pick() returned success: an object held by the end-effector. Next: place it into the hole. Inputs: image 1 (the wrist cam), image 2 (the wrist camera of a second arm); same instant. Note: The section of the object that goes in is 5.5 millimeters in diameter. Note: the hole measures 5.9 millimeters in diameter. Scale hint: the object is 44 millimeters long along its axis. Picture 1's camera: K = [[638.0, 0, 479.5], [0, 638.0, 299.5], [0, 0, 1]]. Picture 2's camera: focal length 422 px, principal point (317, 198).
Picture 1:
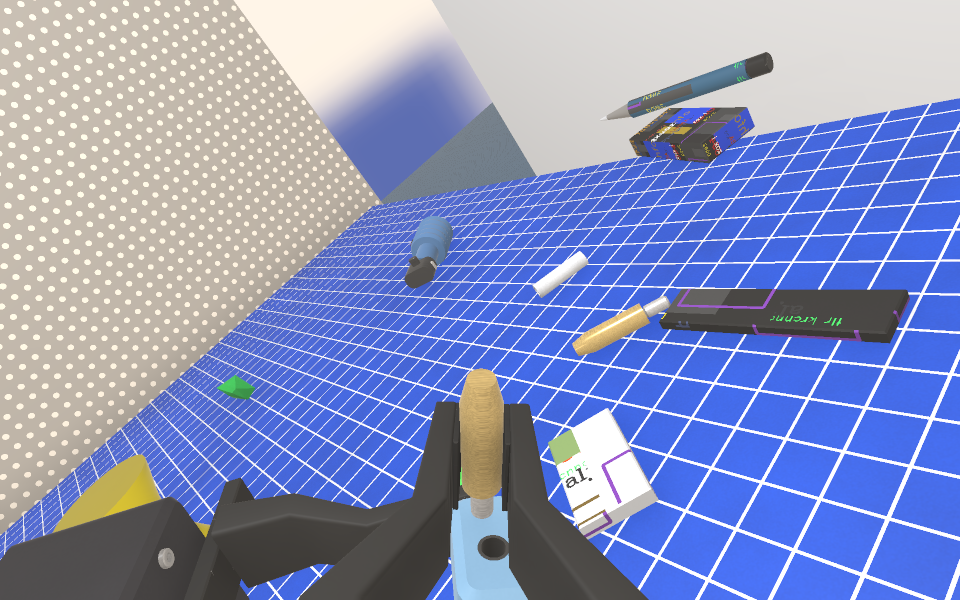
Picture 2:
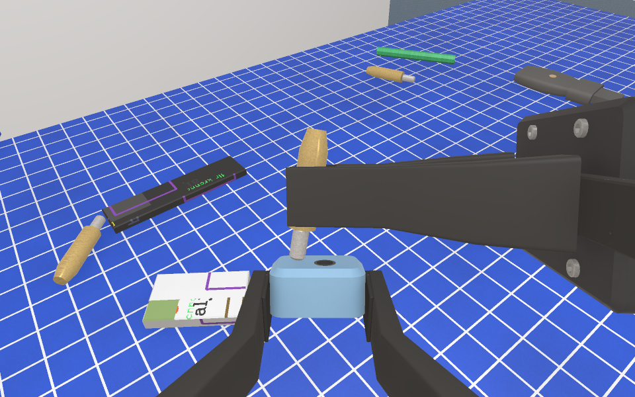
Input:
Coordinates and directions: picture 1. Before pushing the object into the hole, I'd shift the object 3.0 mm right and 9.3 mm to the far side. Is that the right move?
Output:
Not yet. That move goes the wrong way. Swing the object's tail end 9.3 degrees to the far side, pivoting on its tip. Move the object 3.0 mm right and 9.3 mm to the near side. Then slide it straight in.
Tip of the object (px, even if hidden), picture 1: (482, 511)
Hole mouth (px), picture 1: (493, 547)
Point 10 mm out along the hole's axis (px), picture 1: (494, 515)
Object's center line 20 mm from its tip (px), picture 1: (481, 456)
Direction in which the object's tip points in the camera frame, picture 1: [0.00, 0.81, 0.58]
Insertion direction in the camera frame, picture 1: [-0.02, 0.89, 0.45]
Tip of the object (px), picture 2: (296, 258)
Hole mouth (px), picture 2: (324, 262)
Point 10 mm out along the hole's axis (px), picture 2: (325, 234)
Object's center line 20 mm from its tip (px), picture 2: (305, 201)
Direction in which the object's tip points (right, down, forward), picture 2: [-0.16, 0.97, 0.16]
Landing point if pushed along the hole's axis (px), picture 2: (296, 264)
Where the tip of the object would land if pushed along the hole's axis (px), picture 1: (481, 517)
